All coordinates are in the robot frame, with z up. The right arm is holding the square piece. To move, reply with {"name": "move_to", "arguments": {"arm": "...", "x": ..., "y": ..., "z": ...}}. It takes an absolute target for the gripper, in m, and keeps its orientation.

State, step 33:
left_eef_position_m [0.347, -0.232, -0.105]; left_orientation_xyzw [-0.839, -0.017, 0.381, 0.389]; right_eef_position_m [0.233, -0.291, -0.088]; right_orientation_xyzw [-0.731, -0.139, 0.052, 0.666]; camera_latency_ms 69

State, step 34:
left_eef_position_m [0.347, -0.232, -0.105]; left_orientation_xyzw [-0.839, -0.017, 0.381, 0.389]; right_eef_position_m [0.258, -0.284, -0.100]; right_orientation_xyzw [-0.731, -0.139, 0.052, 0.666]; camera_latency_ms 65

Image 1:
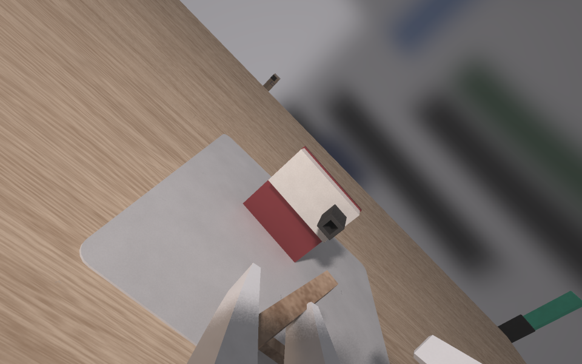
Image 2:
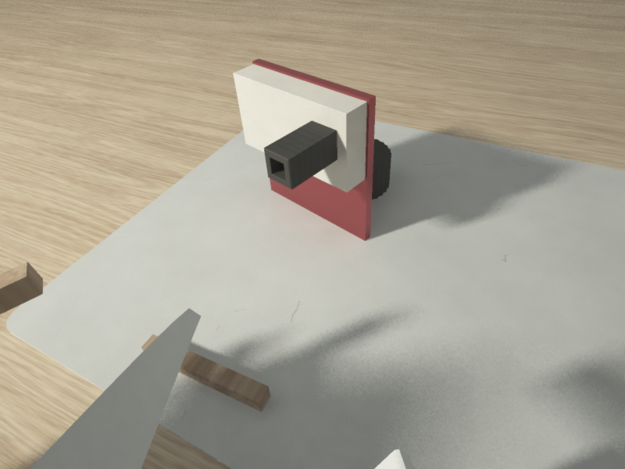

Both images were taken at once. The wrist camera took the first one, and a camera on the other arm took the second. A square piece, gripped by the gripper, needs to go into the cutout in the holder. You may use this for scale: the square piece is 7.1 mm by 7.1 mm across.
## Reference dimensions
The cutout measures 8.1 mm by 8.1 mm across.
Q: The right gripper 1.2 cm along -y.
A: {"name": "move_to", "arguments": {"arm": "right", "x": 0.258, "y": -0.296, "z": -0.100}}
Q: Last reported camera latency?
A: 65 ms
